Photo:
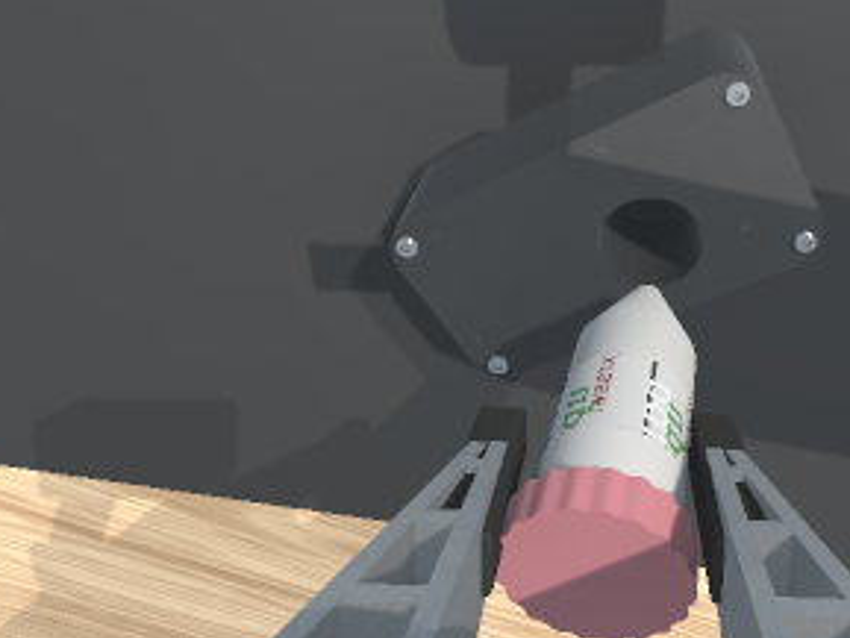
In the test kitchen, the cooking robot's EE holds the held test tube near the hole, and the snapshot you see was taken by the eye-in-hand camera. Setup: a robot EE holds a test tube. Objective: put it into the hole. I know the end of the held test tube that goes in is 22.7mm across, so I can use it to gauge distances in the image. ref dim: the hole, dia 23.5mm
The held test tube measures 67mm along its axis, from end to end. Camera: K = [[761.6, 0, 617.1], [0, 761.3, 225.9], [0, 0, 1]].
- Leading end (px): (647, 295)
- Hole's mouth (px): (650, 244)
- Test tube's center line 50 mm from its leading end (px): (612, 480)
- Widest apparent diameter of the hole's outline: 106 px
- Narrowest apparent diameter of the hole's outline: 89 px
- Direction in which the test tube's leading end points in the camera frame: [0.14, -0.50, 0.86]
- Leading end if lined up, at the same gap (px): (651, 274)
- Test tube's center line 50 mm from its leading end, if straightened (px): (653, 485)
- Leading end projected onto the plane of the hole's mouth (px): (646, 264)

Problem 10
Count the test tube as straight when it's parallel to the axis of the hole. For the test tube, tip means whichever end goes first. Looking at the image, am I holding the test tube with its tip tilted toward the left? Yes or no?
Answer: No

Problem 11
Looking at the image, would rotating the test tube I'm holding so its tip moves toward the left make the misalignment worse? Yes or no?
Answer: No

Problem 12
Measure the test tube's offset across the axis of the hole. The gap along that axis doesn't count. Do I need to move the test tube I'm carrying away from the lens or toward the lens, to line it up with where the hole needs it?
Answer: I need to move it toward the lens.

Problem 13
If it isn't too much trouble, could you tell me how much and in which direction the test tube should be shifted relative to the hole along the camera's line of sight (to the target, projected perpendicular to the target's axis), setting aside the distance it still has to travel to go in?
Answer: 5.4 mm toward the camera
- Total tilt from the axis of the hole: 7°
